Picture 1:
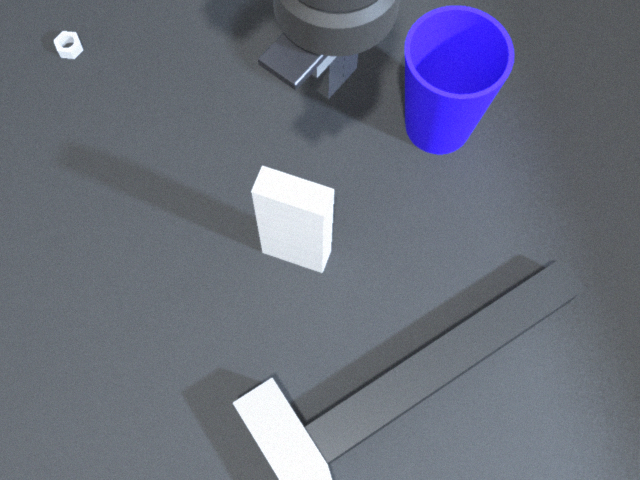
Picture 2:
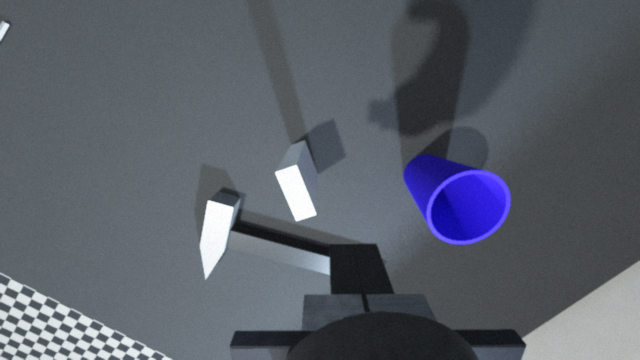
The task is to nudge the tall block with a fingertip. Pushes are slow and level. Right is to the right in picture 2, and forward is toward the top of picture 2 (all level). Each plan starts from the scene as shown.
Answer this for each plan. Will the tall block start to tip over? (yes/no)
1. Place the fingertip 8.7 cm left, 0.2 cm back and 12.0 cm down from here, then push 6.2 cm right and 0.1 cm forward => yes
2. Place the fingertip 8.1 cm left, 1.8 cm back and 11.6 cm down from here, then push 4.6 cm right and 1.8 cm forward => yes
